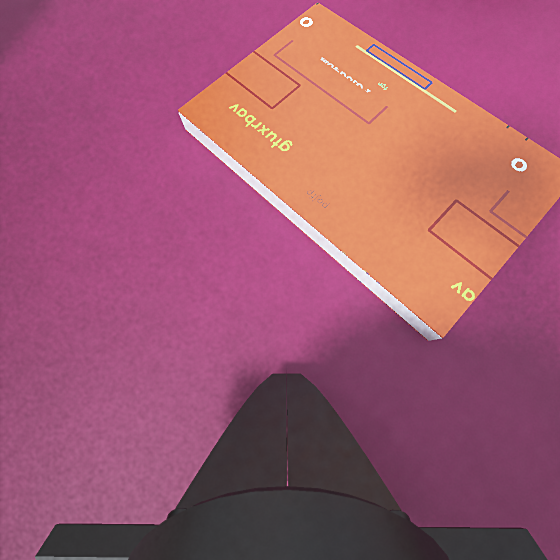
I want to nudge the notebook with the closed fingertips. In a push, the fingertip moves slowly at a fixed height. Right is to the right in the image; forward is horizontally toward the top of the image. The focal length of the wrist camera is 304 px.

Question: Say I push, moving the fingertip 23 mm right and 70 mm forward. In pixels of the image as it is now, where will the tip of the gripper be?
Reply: (341, 202)

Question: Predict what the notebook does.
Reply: It slides along with almost no turn.

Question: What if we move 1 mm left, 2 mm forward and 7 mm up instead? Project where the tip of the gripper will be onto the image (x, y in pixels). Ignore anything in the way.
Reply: (283, 375)

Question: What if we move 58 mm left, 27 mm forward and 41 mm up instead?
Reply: (49, 272)

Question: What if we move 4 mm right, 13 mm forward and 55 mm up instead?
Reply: (309, 319)

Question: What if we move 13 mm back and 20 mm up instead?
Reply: (287, 437)
